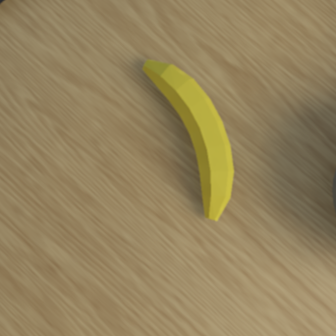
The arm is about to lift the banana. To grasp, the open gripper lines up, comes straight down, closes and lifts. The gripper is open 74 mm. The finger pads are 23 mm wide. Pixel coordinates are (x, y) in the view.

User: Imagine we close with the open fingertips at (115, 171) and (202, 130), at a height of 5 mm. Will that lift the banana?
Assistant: No.
